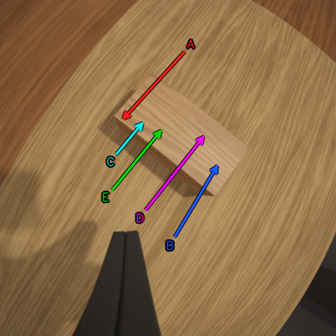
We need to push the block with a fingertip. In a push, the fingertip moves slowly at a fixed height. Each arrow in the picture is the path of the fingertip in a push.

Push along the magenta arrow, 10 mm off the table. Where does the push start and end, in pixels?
From (146, 209) to (202, 137)

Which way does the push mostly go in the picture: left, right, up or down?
up

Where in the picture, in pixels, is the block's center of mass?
(179, 138)

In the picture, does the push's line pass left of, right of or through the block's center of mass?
Right of it

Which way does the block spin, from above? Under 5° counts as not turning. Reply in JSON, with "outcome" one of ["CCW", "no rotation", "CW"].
{"outcome": "CCW"}
